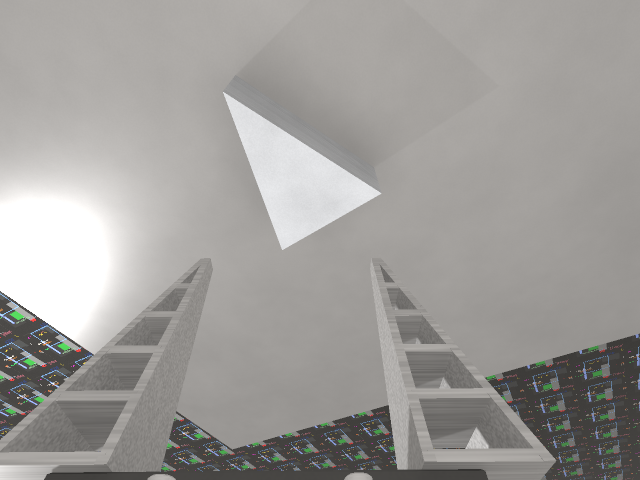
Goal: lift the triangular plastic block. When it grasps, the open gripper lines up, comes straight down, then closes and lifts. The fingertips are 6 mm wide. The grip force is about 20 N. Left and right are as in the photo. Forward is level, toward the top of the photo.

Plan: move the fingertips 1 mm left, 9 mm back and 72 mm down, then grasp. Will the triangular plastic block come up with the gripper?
No.

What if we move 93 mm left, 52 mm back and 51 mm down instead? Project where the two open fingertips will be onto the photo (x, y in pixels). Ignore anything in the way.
[86, 277] and [192, 277]

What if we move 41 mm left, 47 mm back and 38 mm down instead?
[167, 285] and [280, 284]
